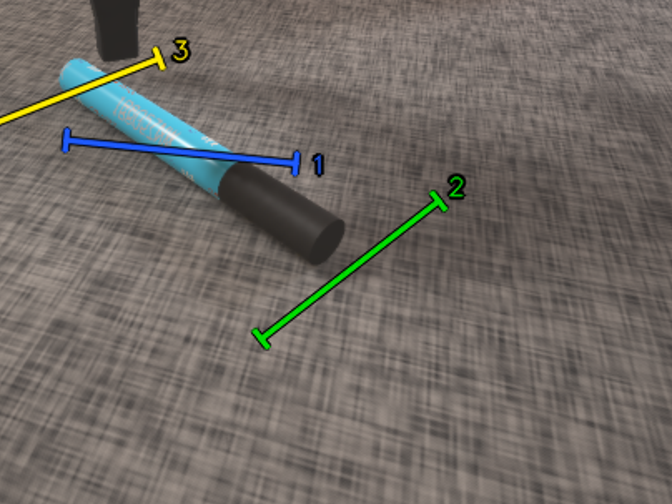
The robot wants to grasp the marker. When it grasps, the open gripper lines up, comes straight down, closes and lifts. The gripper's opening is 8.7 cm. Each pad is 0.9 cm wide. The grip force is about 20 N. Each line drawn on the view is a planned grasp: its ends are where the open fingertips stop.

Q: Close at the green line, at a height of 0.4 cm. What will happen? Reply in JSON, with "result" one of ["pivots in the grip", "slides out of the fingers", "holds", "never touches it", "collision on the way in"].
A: {"result": "never touches it"}
